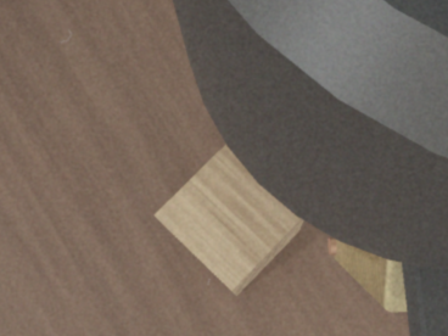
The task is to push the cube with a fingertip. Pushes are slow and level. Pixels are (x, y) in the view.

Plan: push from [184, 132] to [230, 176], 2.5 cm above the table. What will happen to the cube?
It slides, and turns clockwise by about 20° (seen from above).
